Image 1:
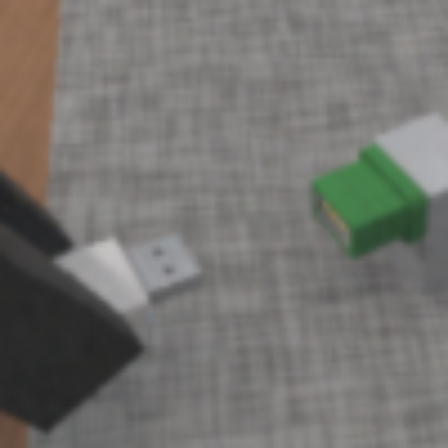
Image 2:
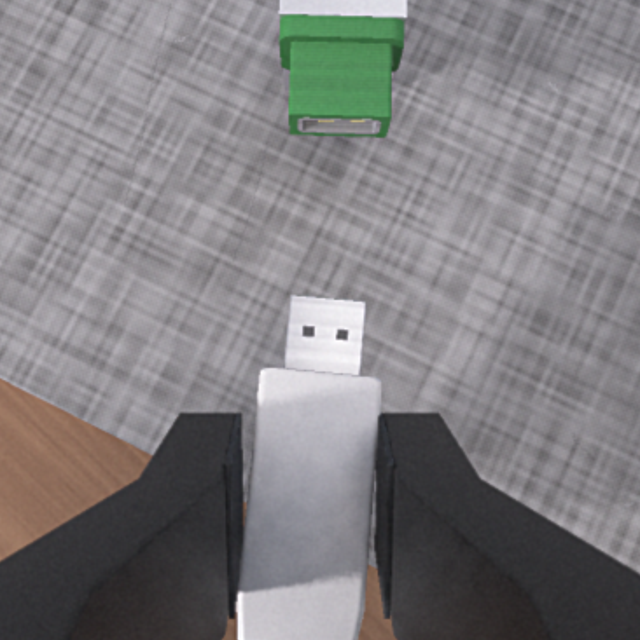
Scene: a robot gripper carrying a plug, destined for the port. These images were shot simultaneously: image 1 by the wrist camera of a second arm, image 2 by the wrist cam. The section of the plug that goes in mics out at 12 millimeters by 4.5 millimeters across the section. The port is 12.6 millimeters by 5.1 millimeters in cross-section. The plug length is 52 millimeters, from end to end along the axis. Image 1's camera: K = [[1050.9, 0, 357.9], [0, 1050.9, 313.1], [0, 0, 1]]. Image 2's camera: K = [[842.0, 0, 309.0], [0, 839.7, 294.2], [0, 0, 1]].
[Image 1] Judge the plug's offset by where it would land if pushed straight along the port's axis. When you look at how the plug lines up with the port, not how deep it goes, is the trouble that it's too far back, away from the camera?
No

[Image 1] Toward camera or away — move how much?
2.9 mm away from the camera.

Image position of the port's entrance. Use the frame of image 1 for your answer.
[332, 220]

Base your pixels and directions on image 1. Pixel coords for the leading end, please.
[192, 258]

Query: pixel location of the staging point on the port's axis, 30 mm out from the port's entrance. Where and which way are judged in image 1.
[203, 276]

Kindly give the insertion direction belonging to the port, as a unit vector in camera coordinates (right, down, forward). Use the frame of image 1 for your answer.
[0.84, -0.41, 0.35]

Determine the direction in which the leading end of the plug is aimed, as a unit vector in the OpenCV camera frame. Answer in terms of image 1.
[0.88, -0.36, 0.31]

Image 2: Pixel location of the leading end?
[328, 299]

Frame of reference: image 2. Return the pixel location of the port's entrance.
[338, 126]

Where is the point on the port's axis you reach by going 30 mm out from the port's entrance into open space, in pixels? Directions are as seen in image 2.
[334, 297]

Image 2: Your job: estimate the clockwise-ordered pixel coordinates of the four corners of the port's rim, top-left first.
[302, 119], [376, 121], [374, 132], [302, 130]

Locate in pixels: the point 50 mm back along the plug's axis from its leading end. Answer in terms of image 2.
[298, 626]

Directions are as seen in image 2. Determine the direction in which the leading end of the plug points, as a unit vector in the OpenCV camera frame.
[0.09, -0.98, 0.17]

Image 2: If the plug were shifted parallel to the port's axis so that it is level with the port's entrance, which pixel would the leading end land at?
[333, 115]

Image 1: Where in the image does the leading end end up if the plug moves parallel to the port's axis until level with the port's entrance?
[328, 199]
